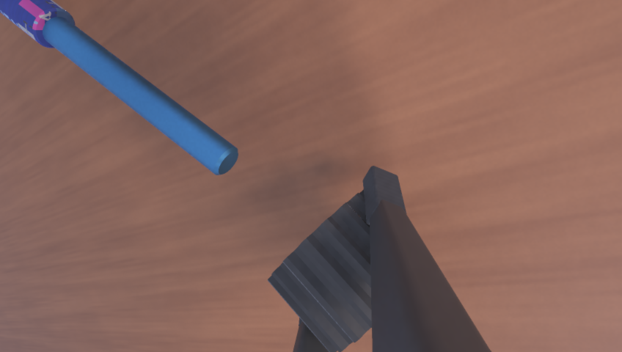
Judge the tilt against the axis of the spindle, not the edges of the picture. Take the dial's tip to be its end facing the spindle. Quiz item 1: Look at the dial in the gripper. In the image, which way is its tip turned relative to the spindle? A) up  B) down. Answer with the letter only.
A
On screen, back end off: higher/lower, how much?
Lower, 10°
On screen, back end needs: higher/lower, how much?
Higher, 10°
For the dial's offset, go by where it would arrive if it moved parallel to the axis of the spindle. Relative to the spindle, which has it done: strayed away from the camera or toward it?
away
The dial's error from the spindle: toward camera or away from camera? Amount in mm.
Away from camera, 4.7 mm.
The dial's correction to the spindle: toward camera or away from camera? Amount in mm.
Toward camera, 4.7 mm.
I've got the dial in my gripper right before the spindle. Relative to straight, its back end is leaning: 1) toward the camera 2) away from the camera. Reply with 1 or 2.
2
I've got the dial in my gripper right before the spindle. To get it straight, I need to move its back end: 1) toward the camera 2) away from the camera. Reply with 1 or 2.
1
